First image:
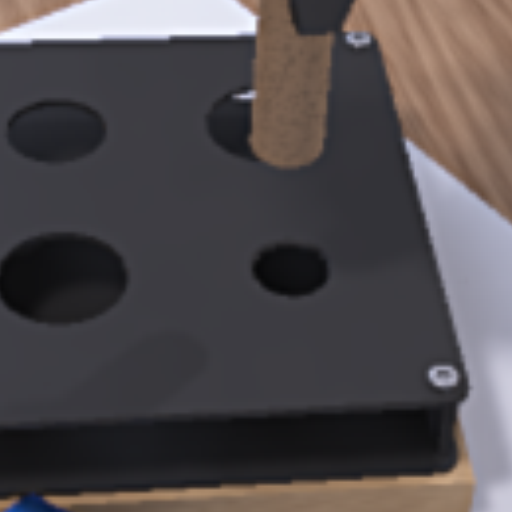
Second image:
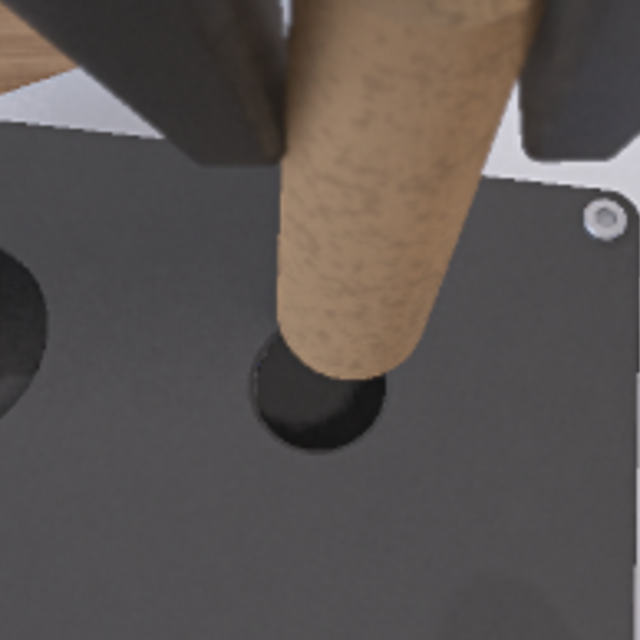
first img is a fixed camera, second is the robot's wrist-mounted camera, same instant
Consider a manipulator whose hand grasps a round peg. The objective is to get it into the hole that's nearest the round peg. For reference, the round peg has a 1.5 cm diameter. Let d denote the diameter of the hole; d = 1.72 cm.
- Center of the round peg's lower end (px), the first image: (286, 149)
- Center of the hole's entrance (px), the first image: (291, 267)
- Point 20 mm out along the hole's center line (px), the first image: (296, 199)
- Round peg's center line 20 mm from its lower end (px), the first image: (291, 77)
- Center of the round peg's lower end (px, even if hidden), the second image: (351, 312)
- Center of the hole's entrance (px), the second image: (320, 383)
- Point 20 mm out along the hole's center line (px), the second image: (316, 332)
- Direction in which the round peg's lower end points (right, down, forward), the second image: [-0.11, 0.46, 0.88]
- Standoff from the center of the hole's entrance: 38.0 mm
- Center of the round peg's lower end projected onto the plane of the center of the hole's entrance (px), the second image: (350, 414)
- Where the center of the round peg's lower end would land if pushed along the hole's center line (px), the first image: (277, 282)
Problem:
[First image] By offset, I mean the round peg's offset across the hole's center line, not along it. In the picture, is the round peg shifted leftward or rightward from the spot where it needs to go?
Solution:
It's shifted leftward.
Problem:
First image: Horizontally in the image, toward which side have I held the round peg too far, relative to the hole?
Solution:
The left.
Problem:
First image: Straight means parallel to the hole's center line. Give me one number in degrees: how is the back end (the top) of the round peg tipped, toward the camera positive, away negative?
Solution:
+4°
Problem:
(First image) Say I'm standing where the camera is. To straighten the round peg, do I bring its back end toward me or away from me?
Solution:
Away
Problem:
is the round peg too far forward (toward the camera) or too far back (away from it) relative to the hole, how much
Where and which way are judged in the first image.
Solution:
too far forward, 5.0 mm
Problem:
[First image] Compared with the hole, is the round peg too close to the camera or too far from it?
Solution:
Too close
